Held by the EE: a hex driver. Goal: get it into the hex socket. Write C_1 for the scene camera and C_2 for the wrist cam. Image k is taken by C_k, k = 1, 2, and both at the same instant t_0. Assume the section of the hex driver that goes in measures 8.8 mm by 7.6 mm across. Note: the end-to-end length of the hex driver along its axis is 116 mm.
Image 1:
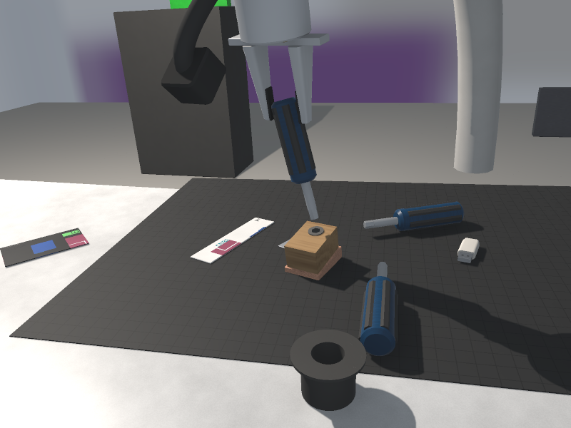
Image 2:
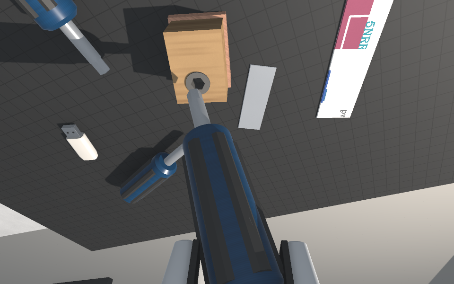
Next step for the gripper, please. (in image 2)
Swing the hex driver's rear end 18 degrees to the left and 4 degrees toward the viewer, pivoting on its tip. Turn it 2 degrees anticlockwise, as seen from its rear end. Shift the hex driver 0.9 mm to the right. Then slide it straight in.
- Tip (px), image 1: (314, 218)
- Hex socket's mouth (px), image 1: (315, 230)
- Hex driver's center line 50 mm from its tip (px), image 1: (301, 168)
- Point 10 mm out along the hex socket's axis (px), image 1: (314, 221)
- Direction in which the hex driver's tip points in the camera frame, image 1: [0.26, 0.94, 0.23]
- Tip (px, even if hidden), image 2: (193, 93)
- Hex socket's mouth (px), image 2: (197, 83)
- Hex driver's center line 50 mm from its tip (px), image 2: (210, 155)
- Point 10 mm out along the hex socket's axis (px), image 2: (195, 91)
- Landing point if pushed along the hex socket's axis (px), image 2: (196, 83)
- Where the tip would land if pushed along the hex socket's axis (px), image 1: (316, 230)
